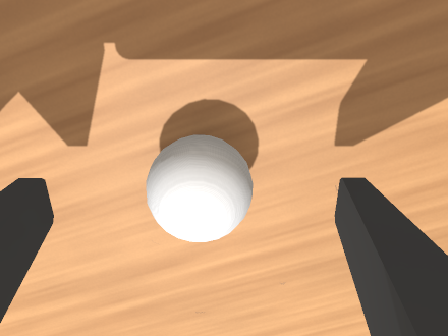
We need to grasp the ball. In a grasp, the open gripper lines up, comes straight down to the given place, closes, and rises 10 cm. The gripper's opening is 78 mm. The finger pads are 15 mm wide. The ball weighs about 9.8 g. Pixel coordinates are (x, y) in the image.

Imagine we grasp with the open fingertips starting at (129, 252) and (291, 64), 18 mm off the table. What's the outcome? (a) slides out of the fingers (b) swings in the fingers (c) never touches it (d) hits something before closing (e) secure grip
e
